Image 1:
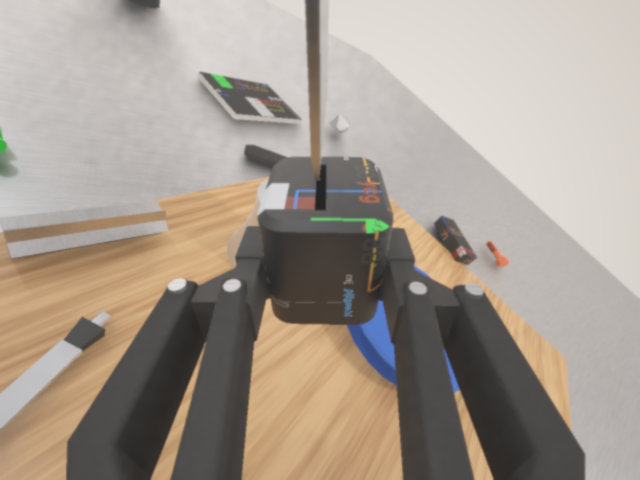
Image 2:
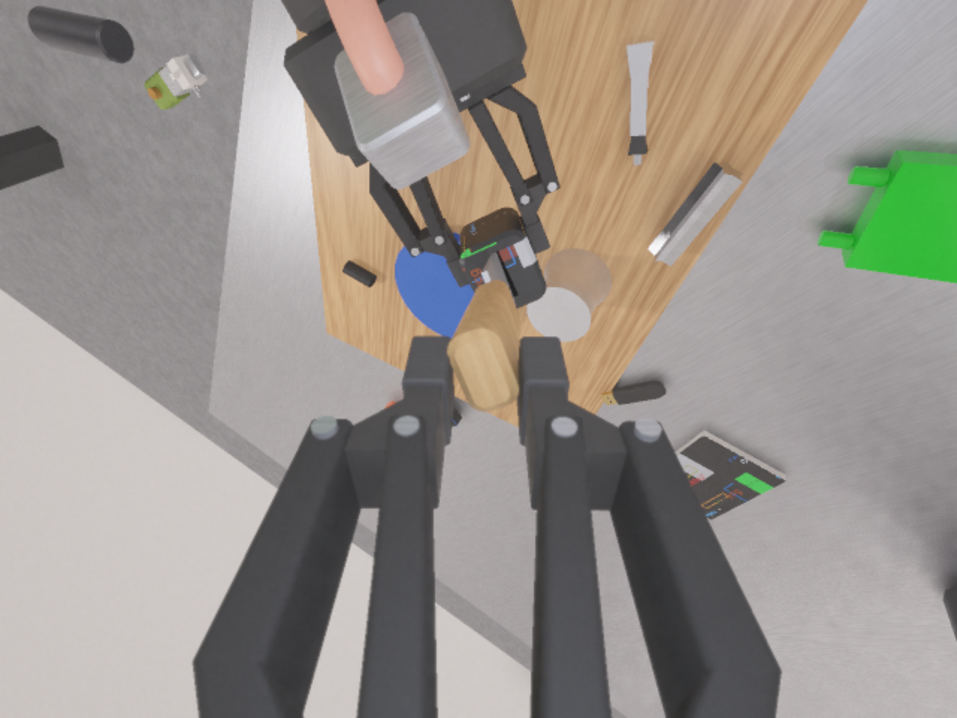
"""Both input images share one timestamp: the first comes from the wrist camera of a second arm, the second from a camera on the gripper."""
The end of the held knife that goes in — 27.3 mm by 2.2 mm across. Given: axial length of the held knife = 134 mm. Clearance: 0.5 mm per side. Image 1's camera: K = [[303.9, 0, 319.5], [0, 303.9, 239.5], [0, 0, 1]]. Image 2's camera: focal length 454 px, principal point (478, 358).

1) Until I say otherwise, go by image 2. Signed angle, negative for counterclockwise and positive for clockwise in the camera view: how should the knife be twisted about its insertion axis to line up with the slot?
-3°
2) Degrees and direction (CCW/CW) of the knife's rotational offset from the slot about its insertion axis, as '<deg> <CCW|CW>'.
3 CW
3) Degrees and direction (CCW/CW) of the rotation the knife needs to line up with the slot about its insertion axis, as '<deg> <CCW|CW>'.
3 CCW
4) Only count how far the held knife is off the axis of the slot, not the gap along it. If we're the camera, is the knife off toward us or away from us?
toward us
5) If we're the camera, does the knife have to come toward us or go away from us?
away from us
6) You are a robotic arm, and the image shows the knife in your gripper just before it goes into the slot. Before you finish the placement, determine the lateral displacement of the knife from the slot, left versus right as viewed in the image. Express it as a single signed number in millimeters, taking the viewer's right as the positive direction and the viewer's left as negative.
-1.0 mm
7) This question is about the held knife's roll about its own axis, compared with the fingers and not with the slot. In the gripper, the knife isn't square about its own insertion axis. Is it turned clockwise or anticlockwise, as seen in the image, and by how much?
anticlockwise, 22°
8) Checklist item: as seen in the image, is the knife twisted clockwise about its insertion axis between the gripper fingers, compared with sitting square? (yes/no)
No
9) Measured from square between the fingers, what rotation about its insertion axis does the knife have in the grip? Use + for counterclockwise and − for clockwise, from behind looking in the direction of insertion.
22°
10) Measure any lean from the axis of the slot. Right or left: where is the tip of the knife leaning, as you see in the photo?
right
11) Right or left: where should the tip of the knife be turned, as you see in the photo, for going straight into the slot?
left
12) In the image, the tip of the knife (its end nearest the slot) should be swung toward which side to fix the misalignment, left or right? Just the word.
left
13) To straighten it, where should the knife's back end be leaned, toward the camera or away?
It should be leaned away from the camera.
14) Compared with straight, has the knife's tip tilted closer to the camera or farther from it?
Farther from the camera.
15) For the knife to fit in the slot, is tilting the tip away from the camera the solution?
No
